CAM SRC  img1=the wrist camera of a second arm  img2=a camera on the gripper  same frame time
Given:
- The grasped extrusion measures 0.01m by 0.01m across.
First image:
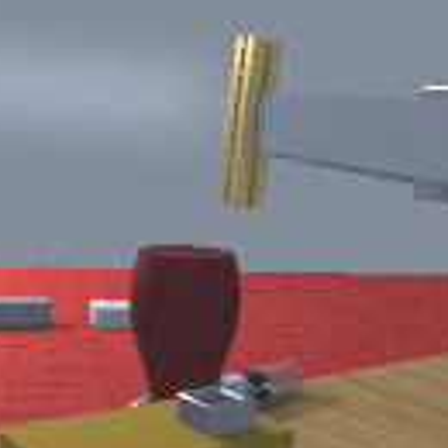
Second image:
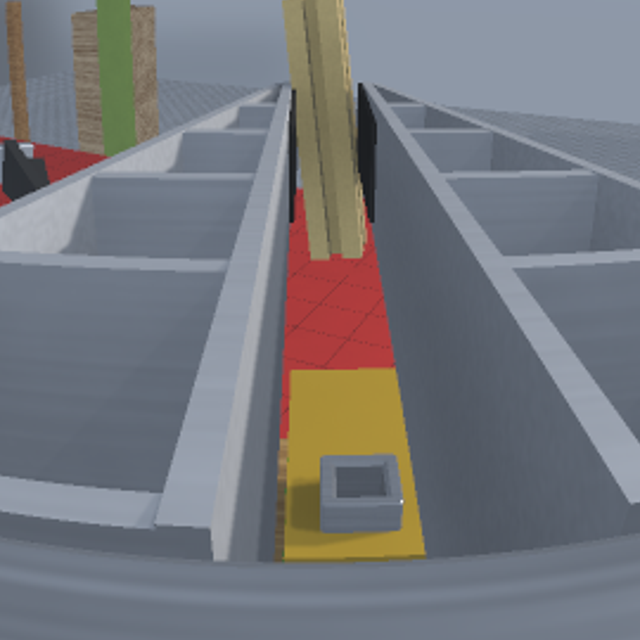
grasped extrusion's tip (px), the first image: (240, 205)
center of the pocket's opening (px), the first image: (217, 395)
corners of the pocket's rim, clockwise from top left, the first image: (192, 393), (220, 388), (242, 397), (214, 403)
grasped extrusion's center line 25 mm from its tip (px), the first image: (249, 123)
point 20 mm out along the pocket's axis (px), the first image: (219, 335)
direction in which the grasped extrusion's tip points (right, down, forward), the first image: [-0.14, 0.97, 0.20]
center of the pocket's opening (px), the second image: (360, 478)
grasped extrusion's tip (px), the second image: (339, 249)
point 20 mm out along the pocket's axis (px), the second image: (363, 413)
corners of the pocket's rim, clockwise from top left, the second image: (335, 463), (382, 462), (386, 493), (337, 494)
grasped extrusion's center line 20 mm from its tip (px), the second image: (329, 153)
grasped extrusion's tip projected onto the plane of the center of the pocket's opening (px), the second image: (334, 480)
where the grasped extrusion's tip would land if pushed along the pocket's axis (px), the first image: (230, 400)
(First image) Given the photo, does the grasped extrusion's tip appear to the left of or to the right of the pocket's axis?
right
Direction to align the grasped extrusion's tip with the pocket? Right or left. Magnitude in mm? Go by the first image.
4.4 mm left
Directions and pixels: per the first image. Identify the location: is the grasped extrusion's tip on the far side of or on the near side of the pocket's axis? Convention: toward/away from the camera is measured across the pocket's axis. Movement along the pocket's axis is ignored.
near side
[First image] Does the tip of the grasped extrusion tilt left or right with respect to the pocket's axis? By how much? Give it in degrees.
2 degrees left
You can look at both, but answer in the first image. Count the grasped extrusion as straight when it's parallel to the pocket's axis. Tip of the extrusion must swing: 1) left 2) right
2
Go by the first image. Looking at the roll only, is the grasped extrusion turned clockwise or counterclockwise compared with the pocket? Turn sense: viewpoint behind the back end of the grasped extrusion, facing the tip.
clockwise
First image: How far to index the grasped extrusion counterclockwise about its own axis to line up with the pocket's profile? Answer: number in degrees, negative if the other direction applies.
10
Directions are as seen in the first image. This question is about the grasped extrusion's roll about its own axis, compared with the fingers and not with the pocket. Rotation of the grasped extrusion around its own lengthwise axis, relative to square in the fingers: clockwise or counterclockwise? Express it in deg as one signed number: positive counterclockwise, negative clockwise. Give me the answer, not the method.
-10
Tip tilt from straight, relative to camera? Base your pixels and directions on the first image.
6° away from the camera.
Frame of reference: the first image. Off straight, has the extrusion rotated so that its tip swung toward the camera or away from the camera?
Away from the camera
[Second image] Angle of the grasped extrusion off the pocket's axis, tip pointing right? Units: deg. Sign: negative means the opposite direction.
6
